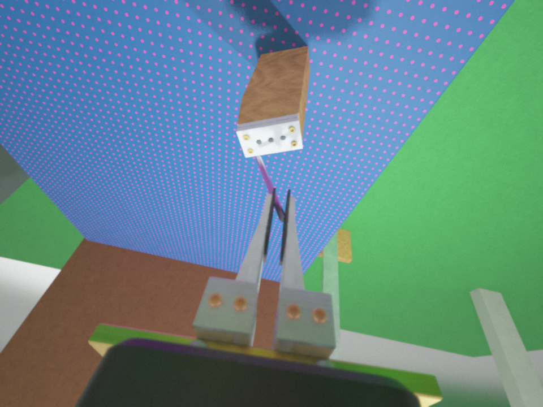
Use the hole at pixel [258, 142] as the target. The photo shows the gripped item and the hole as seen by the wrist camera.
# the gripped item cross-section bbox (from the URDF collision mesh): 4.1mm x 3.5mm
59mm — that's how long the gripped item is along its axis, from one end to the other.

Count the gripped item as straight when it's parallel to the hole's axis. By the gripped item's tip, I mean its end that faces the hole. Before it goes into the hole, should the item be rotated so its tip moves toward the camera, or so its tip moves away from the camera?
It should be rotated so its tip moves toward the camera.

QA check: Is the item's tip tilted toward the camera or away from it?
The tip is tilted 4° away from the camera.

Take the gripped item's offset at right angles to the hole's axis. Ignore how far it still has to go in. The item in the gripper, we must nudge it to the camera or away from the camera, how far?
To the camera, 5 mm.

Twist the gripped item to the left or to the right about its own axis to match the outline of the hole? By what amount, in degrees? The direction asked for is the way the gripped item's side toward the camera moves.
Hard to tell from this view: somewhere between 8° left and 42° right. I'd look again from closer, or from another side.

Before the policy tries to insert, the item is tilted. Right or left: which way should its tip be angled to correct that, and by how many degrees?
Right, 16 degrees

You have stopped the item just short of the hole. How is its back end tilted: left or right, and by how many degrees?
Right, 16°

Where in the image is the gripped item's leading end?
x=258, y=157

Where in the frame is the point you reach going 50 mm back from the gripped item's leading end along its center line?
x=278, y=208

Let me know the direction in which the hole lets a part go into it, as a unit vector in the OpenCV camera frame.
[0.02, -0.76, 0.65]

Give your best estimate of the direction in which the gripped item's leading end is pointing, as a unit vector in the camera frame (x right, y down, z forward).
[-0.27, -0.70, 0.67]

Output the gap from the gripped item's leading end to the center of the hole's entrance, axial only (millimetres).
12 mm

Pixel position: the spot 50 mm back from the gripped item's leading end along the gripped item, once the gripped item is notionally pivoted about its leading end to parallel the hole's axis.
x=254, y=213

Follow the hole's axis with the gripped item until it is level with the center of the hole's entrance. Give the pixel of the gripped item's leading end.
x=258, y=147
